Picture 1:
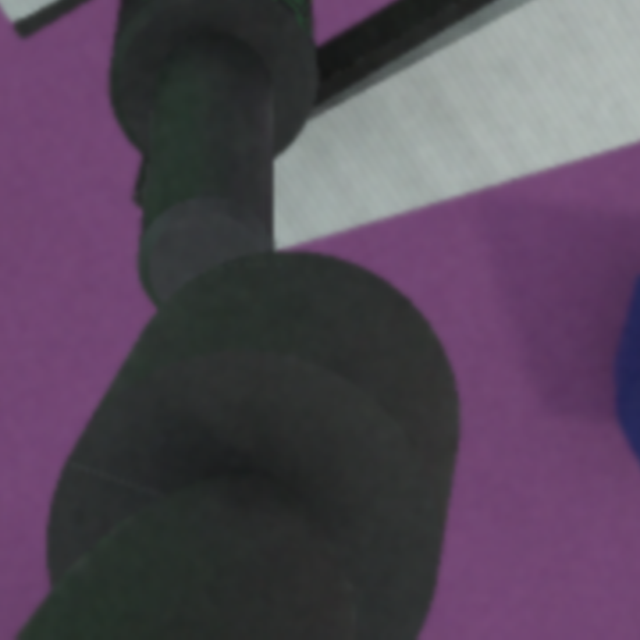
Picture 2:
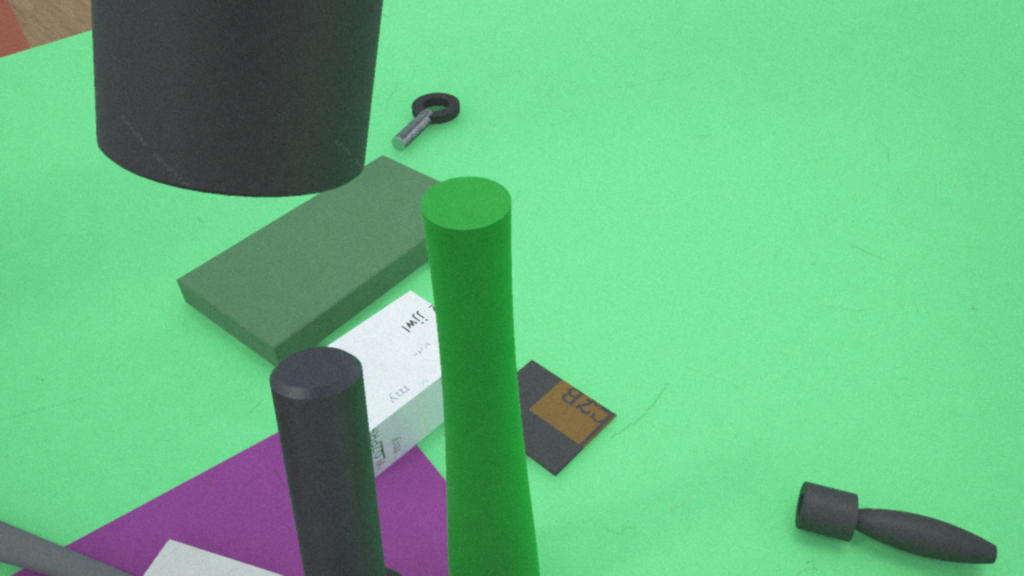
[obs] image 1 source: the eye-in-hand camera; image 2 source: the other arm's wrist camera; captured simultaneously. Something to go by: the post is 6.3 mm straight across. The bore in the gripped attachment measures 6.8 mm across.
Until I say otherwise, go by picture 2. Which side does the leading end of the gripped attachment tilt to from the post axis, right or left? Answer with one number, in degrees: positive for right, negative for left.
-11
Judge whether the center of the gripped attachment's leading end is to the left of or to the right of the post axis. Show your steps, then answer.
Leading end at (238, 152), post at (315, 366)
Gap along the axis ≈ 16.3 mm
Pushed straight on, it lands at (280, 393)
Its miss has a component of 39.1 px left
Scale that way ≈ 15.47 px/mm
Offset = 39.1 / 15.47 = 2.5 mm
So: Left
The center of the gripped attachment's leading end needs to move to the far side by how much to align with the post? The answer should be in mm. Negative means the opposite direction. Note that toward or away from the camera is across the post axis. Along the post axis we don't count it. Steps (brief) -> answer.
Picture 2: leading end at (238, 152), post at (315, 366)
Picture 1: leading end at (289, 418), post at (206, 266)
Let g be the gap along the axis, d the offset away from picture 2's camera, and s the offset to the right in picture 2
s ≈ -2.5 mm
In picture 2 it looks 12.4 mm out along the axis: 0.85 g + 0.53 d + 0.01 s = 12.4
In picture 1 it looks 3.6 mm across the axis (right is positive): -0.6 d - 0.8 s = 3.6
Solving: g = 16.3 mm, d = -2.7 mm
So: 2.7
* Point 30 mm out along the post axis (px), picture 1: (192, 613)
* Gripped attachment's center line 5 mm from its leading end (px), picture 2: (241, 62)
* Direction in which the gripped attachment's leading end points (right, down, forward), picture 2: [-0.19, 0.88, 0.43]
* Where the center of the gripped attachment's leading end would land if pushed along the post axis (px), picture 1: (284, 256)
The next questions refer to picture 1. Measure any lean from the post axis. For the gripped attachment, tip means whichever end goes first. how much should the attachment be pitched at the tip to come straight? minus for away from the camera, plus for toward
+9°
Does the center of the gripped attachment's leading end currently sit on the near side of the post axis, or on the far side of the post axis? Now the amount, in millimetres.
Near side, 0.4 mm
